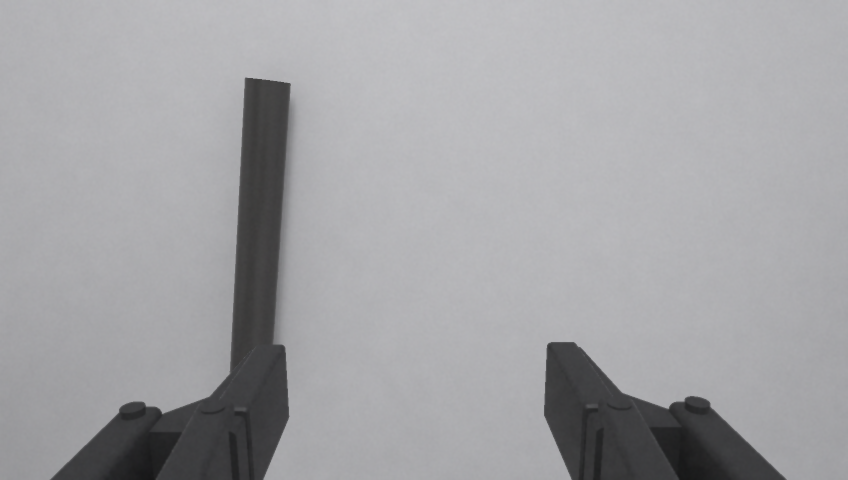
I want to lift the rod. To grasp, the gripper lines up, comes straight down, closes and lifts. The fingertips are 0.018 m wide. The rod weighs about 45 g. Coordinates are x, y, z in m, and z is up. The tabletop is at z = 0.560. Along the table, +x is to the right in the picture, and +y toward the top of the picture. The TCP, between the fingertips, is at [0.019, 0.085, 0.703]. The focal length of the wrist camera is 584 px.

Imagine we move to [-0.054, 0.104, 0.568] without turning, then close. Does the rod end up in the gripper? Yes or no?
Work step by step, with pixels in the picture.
Open fingertips: [191, 216] and [330, 216]
Their height above the table: 0.008 m
Way in: clear.
The fingers overlap it by 0.012 m from their tips.
Width at the pads: 0.021 m
Once gripped, the pads press on it head-on.
Weight: about 45 g
Center of mass: [257, 257], 0.019 m horizontally from the middle of where it's gripped
The pads can hold that.
Answer: Yes
